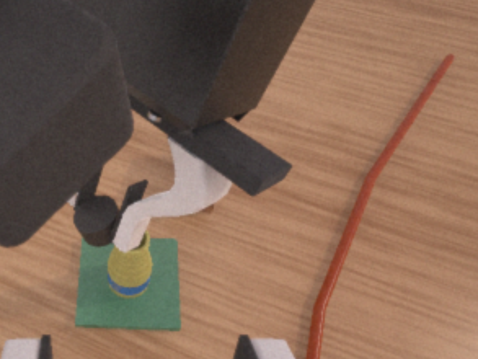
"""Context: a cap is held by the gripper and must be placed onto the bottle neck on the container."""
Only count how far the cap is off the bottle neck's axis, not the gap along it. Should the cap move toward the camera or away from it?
toward
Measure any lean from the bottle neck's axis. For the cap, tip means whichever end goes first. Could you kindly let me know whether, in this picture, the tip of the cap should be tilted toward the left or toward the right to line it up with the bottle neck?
The tip should be tilted toward the left.
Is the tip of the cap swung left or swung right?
It's swung right.
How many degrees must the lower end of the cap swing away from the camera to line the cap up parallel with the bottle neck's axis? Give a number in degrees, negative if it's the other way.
2
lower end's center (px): (103, 228)
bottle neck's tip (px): (132, 237)
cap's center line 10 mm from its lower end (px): (95, 215)
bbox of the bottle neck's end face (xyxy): [114, 223, 149, 252]
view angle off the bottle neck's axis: 34°
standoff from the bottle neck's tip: 3.8 mm
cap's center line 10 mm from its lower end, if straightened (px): (103, 215)
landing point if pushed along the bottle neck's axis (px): (103, 233)
